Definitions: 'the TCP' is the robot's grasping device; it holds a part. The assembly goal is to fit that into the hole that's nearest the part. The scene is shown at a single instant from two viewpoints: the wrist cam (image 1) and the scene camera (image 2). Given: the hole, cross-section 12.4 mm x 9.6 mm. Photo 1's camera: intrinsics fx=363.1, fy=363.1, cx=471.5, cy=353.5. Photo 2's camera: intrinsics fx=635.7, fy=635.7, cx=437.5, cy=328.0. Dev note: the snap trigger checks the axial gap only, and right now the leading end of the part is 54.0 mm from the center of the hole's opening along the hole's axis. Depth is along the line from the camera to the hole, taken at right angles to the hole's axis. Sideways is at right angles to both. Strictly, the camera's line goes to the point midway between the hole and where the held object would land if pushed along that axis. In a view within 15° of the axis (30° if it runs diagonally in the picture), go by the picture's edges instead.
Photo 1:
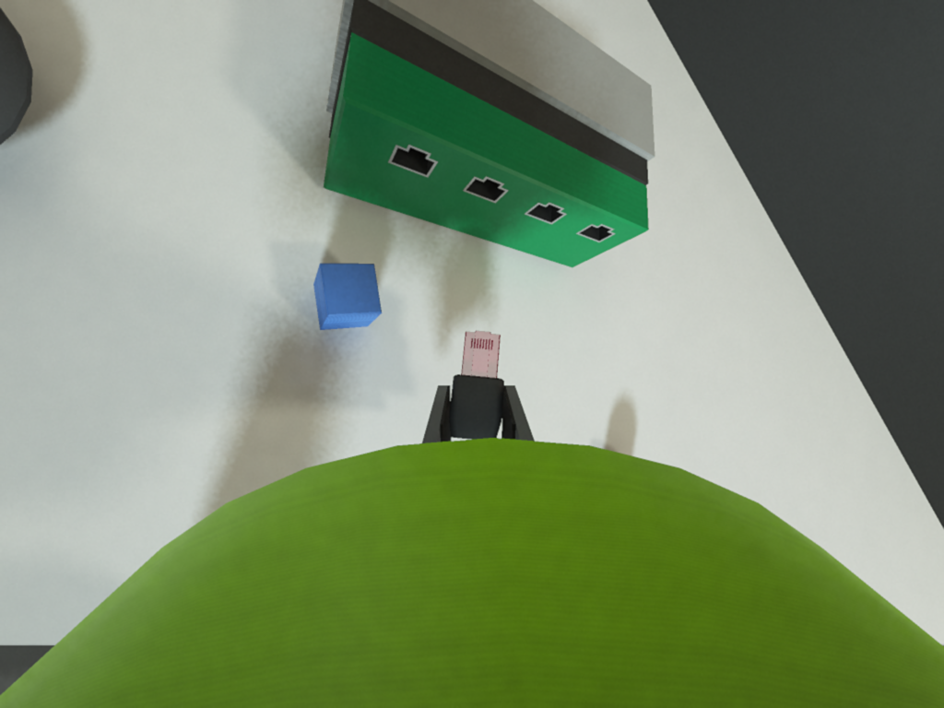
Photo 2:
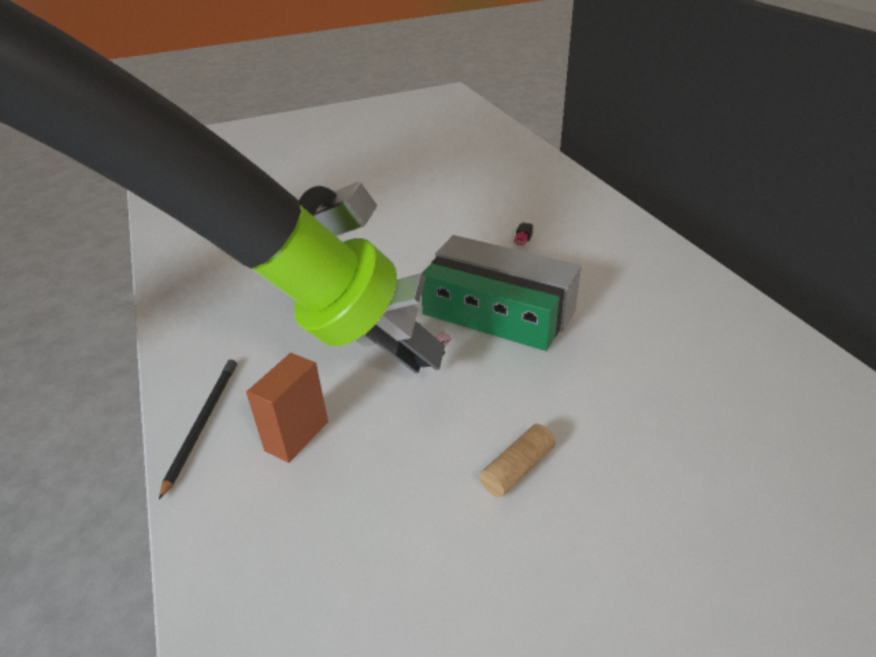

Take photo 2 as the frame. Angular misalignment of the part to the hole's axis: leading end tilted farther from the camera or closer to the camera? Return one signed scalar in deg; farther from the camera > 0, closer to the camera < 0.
-2
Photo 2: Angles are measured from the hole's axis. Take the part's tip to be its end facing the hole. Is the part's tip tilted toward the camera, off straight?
Yes.
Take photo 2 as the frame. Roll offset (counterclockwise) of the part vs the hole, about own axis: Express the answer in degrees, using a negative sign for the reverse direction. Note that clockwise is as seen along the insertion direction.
+28
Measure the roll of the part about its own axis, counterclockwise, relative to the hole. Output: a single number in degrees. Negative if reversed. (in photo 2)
+28
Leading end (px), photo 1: (482, 335)
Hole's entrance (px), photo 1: (485, 190)
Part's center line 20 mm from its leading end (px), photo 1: (477, 394)
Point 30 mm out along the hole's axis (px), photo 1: (481, 267)
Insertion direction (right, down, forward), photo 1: [0.05, -0.98, 0.19]
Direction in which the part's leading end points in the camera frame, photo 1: [0.09, -0.97, 0.21]
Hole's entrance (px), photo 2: (471, 301)
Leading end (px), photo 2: (444, 336)
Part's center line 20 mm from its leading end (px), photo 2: (432, 350)
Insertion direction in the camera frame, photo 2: [0.47, -0.57, 0.68]
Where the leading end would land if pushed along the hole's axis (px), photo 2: (472, 301)
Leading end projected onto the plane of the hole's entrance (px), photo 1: (489, 191)
